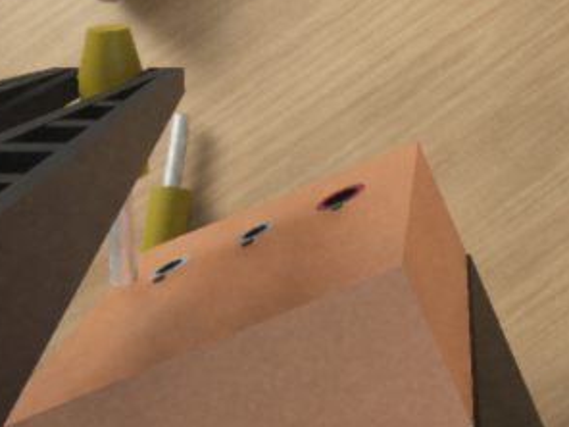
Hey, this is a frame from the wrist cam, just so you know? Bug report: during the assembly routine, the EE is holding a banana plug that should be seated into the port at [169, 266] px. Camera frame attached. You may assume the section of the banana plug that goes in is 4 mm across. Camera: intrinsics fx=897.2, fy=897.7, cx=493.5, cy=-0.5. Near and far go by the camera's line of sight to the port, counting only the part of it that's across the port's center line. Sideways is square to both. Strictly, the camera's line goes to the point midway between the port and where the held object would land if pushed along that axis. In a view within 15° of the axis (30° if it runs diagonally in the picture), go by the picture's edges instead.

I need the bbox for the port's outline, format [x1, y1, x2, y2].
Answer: [156, 259, 182, 274]
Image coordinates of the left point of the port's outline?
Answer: [156, 273]
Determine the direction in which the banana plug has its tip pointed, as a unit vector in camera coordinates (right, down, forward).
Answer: [0.00, 0.99, 0.15]
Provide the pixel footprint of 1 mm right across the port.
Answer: 6.7
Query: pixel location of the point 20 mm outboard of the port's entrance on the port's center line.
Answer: [117, 157]
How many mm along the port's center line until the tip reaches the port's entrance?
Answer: 1.6 mm
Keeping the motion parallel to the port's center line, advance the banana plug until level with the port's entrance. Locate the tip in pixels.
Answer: [129, 293]
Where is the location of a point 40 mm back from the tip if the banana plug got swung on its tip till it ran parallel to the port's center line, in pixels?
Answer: [12, 52]
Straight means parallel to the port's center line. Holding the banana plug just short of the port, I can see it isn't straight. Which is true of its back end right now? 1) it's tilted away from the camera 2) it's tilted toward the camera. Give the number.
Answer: 2
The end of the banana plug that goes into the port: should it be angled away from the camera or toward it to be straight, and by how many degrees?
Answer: Toward the camera, 12°
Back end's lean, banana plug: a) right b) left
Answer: a
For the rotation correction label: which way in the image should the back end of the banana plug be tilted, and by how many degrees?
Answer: Left, 19°
